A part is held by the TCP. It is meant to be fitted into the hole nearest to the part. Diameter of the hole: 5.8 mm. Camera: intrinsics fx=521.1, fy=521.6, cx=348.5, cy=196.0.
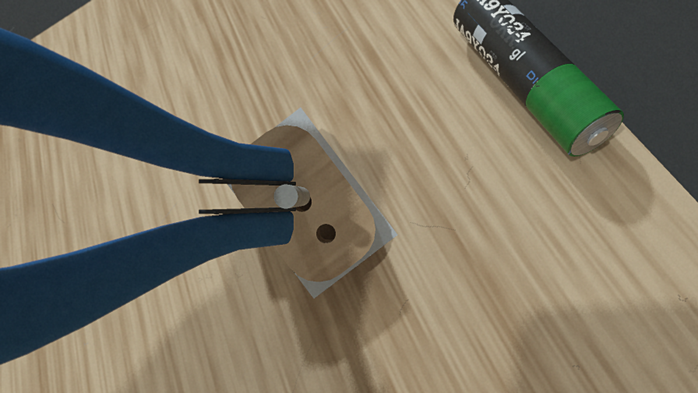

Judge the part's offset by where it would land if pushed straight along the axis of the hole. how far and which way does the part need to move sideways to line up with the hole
0.6 mm left
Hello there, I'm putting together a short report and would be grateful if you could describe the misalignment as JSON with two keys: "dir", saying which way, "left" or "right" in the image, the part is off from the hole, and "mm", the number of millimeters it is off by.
{"dir": "right", "mm": 0.6}
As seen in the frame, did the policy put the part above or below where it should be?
Above
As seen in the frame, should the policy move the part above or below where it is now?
Below
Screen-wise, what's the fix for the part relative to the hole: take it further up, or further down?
Take it further down on the screen.
